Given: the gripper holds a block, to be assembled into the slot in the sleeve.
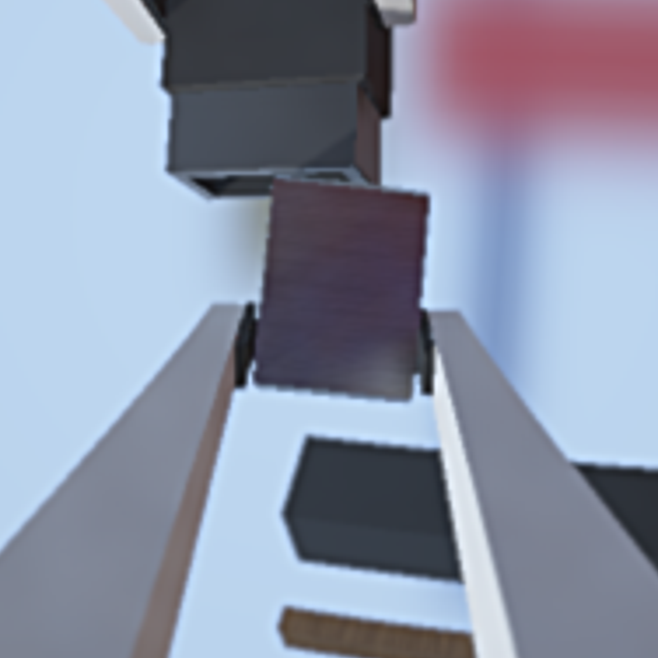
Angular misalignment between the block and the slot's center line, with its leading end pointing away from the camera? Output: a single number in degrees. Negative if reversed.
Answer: -4
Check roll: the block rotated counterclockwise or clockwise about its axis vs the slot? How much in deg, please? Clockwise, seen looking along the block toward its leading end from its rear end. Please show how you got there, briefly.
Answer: Across its leading end, its midline runs from (277, 180) to (420, 196)
Matched to the slot, that would run from (281, 185) to (420, 191)
So it's rolled about 19° clockwise
=> Clockwise, 19°
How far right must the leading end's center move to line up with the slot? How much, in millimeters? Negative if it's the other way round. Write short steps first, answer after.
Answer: Leading end at (349, 188), slot at (275, 184)
Gap along the axis ≈ 3.0 mm
Pushed straight in, it lands at (350, 169)
Its miss has a component of 74.5 px right
Scale that way ≈ 6.22 px/mm
Offset = 74.5 / 6.22 = 12.0 mm
=> -12.0
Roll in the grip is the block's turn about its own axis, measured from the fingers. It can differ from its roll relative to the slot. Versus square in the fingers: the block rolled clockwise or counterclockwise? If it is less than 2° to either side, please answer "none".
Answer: Clockwise
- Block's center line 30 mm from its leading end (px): (331, 381)
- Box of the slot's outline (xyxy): [186, 171, 361, 197]
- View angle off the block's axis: 79°
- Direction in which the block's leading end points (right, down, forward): [0.10, -0.98, 0.16]
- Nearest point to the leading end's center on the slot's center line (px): (274, 202)
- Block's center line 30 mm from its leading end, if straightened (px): (344, 382)
